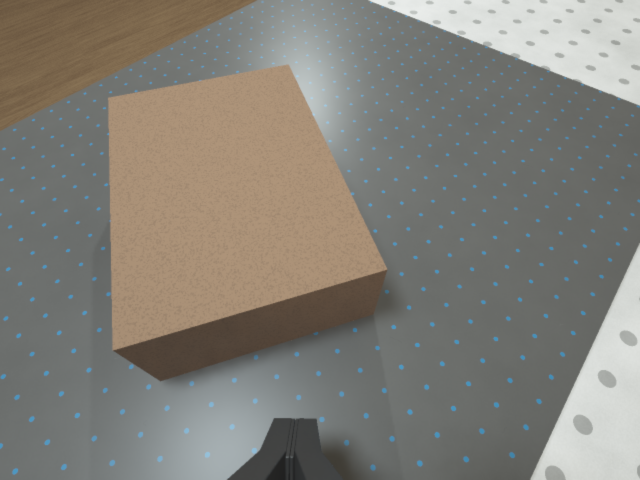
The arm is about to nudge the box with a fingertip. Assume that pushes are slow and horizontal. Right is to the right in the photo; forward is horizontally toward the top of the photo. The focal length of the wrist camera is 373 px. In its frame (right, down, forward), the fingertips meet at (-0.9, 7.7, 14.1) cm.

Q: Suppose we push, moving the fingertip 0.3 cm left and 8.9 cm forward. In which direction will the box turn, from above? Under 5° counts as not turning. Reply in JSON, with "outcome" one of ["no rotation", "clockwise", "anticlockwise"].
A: {"outcome": "anticlockwise"}

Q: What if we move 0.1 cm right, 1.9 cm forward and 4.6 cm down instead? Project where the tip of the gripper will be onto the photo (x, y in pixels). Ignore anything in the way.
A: (303, 408)

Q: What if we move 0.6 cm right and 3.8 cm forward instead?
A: (313, 344)

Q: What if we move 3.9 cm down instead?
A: (299, 450)

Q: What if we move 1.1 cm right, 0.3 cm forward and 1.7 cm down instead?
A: (322, 437)

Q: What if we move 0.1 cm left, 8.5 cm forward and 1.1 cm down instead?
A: (300, 262)

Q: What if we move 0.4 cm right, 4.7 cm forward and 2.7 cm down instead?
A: (309, 343)
